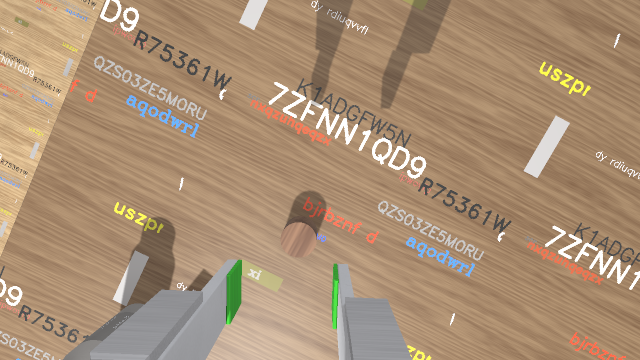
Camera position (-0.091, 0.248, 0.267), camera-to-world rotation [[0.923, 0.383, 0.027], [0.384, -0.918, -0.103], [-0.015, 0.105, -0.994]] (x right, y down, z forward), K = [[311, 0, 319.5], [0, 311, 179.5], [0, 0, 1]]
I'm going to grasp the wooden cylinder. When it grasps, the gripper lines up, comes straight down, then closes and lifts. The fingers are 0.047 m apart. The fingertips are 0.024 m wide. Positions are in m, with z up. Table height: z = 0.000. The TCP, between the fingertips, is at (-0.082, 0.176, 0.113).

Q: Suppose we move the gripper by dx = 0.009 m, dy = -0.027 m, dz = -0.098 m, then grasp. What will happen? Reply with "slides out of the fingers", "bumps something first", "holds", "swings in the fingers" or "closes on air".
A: slides out of the fingers

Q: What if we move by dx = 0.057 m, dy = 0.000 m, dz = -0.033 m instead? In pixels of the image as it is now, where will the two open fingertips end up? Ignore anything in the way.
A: (339, 292) and (414, 295)

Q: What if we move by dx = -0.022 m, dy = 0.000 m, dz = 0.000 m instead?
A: (202, 265) and (293, 269)

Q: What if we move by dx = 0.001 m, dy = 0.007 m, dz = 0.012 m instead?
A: (241, 280) and (340, 284)

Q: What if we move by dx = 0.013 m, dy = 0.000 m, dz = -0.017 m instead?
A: (270, 277) and (352, 280)
